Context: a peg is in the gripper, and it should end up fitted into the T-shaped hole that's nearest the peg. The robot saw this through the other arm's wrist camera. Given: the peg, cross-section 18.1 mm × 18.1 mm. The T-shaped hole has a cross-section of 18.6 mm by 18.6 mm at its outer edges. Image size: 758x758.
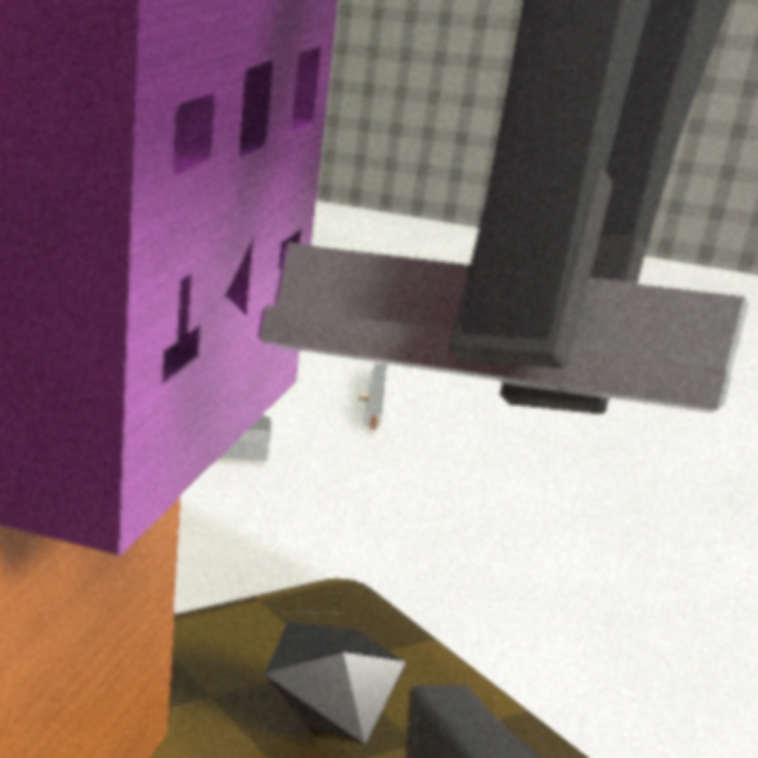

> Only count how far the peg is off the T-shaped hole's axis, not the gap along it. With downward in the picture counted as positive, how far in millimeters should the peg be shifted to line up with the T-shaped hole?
+8 mm
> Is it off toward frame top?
Yes
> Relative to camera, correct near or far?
Far
